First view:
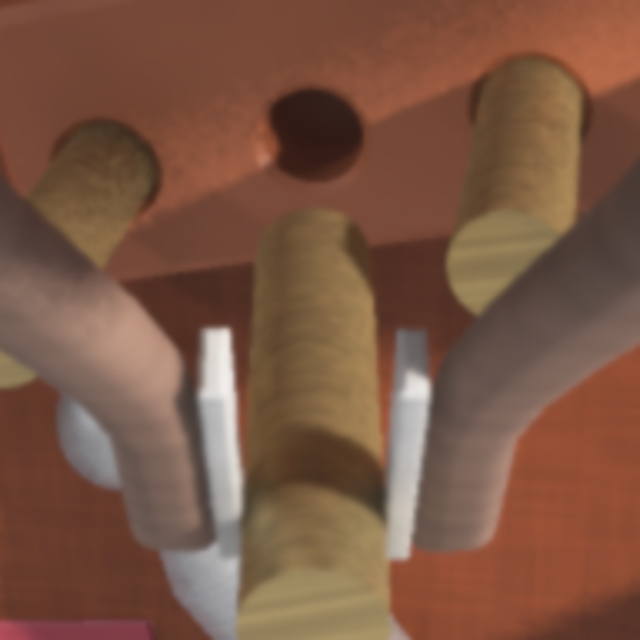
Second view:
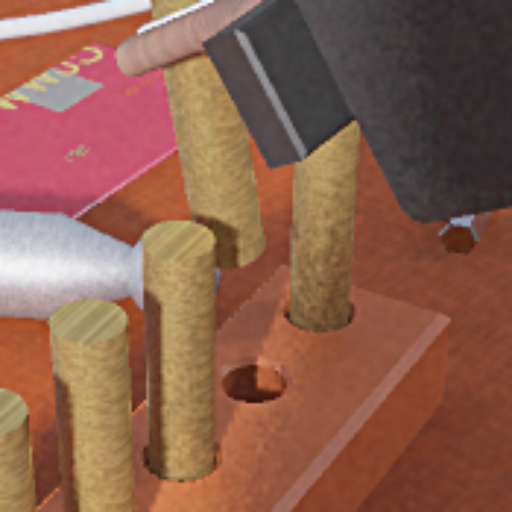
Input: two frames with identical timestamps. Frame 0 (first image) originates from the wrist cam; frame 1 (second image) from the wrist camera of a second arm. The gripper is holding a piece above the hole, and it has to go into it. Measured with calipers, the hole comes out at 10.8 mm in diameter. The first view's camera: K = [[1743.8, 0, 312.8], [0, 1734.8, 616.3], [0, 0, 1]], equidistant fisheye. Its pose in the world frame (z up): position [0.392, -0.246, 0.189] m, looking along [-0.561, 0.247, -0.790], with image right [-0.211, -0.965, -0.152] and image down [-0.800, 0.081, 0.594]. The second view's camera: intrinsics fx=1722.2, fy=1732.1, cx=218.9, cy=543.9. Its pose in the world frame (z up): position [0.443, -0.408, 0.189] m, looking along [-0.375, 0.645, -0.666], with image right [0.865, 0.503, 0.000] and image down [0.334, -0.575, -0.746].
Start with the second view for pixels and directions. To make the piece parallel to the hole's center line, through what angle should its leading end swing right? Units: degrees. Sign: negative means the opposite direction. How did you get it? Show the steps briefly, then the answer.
Leading end at [231, 248]
30 mm back along its center line: [201, 75]
If it were straight, that would be at [232, 65]
The difference has a component of 30.9 px left
At about 7.05 px/mm, that's 30.9 / 7.05 = 4.4 mm
Its tail end leans asin(4.4 / 30) = 8° that way, so its leading end points right
Answer: -8
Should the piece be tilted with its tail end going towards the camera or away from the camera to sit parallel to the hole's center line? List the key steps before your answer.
If it were straight, the piece would be seen about 58° from end-on
It's seen about 54° from end-on
Its tail end leans 58 - 54 = 4° towards the camera, so its leading end points away from the camera
Answer: Away
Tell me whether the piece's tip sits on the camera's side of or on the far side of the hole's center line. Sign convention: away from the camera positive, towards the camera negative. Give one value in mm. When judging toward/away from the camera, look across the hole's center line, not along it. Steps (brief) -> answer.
The second view: leading end at [231, 248], hole at [254, 379]
The first view: leading end at [313, 258], hole at [311, 139]
Let g be the gap along the axis, d the offset away from the second view's camera, and s the offset to the right in the second view
s ≈ -3.8 mm
In the second view it looks 20.0 mm out along the axis: 0.81 g + 0.59 d = 20.0
In the first view it looks 10.0 mm out along the axis: 0.39 g + 0.82 d - 0.42 s = 10.0
Solving: g = 26.4 mm, d = -2.3 mm
Answer: -2.3
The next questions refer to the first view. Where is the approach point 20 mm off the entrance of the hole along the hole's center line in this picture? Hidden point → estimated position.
[279, 214]
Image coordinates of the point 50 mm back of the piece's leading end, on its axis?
[313, 611]
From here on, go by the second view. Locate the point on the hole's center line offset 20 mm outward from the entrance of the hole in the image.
[255, 276]
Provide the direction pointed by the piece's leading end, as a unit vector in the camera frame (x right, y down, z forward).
[0.15, 0.69, 0.71]
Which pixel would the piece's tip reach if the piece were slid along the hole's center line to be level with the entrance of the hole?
[230, 388]
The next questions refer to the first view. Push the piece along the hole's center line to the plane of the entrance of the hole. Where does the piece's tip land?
[352, 153]
